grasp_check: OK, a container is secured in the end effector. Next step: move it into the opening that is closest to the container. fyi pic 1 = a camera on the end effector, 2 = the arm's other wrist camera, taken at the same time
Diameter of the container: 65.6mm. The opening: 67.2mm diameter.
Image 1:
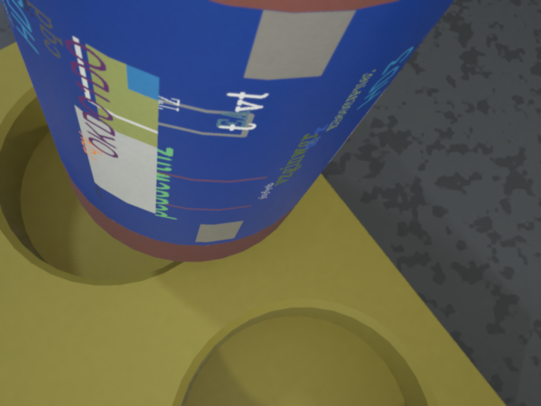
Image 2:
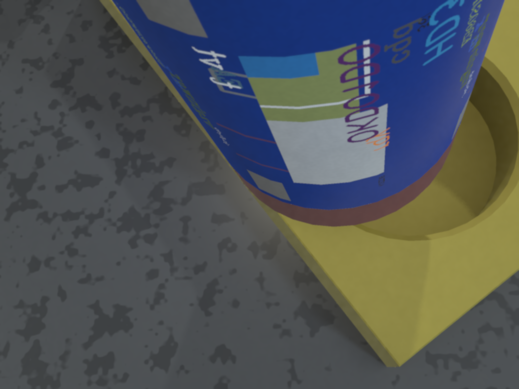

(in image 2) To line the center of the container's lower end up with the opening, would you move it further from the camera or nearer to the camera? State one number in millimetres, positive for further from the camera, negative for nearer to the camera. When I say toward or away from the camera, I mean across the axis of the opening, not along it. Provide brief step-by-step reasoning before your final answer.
Image 2: lower end at (336, 118), opening at (406, 127)
Image 1: lower end at (190, 146), opening at (115, 163)
Let g be the gap along the axis, d the offset away from image 2's camera, and s the offset to the right in image 2
s ≈ -20.7 mm
In image 2 it looks -4.7 mm out along the axis: 0.46 g + 0.88 d + 0.12 s = -4.7
In image 1 it looks -4.0 mm out along the axis: 0.42 g - 0.64 d + 0.65 s = -4.0
Solving: g = 10.4 mm, d = -8.0 mm
Answer: 8.0

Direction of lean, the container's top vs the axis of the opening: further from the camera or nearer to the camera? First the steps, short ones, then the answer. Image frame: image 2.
Lower end at (336, 118)
50 mm back along its center line: (320, 12)
If it were straight, that would be at (350, 8)
The difference has a component of 9.3 px nearer to the camera
At about 4.25 px/mm, that's 9.3 / 4.25 = 2.2 mm
Its top leans asin(2.2 / 50) = 3° that way, so its lower end points further from the camera
Answer: Nearer

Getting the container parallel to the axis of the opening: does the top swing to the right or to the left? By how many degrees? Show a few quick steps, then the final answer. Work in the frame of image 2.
Lower end at (336, 118)
50 mm back along its center line: (320, 12)
If it were straight, that would be at (350, 8)
The difference has a component of 27.9 px to the left
At about 4.92 px/mm, that's 27.9 / 4.92 = 5.7 mm
Its top leans asin(5.7 / 50) = 7° that way, so its lower end points to the right
Answer: 7° right

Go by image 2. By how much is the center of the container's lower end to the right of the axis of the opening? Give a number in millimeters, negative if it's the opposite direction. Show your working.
Lower end at (336, 118), opening at (406, 127)
Gap along the axis ≈ 10.3 mm
Pushed straight in, it lands at (334, 133)
Its miss has a component of 68.1 px to the left
Scale that way ≈ 3.3 px/mm
Offset = 68.1 / 3.3 = 20.6 mm
Answer: -20.6
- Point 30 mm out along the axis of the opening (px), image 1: (92, 114)
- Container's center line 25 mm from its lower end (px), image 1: (197, 102)
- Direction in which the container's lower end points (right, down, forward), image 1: [-0.20, 0.32, 0.93]
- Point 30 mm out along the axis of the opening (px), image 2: (428, 76)
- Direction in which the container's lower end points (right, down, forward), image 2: [0.20, 0.30, 0.93]
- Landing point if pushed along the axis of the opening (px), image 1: (192, 161)

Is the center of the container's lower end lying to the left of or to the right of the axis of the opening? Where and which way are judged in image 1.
Right

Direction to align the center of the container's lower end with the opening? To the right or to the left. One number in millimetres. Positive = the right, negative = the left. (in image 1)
-21.2
